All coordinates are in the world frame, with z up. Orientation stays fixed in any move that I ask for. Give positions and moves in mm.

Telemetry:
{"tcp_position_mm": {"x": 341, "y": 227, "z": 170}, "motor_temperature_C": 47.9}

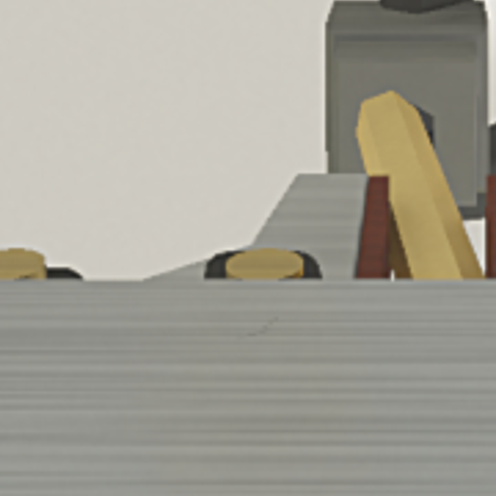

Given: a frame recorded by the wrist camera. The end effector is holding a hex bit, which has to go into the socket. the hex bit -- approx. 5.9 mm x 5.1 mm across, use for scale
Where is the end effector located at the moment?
{"x": 341, "y": 227, "z": 170}

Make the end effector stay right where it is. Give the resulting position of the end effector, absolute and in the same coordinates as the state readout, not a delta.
{"x": 341, "y": 227, "z": 170}
